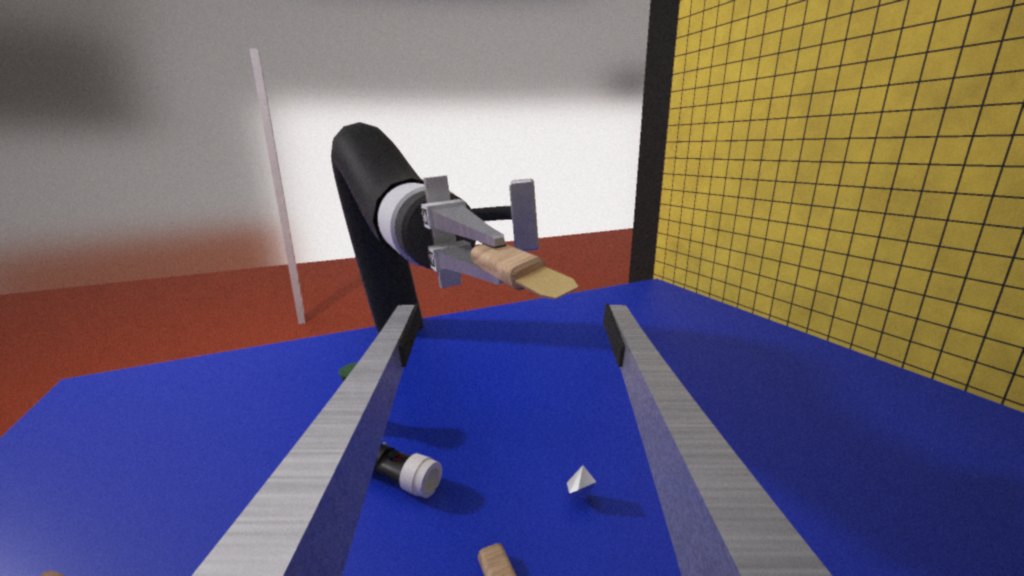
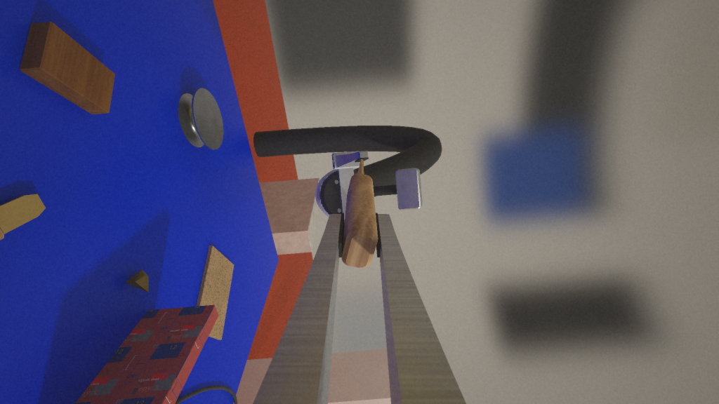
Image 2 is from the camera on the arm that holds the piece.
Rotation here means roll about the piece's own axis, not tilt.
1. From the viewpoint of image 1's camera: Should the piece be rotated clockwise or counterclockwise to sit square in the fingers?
clockwise

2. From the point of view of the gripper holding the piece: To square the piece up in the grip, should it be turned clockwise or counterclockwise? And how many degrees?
counterclockwise, 13°

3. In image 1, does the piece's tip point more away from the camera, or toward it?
toward

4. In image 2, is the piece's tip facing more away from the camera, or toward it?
away
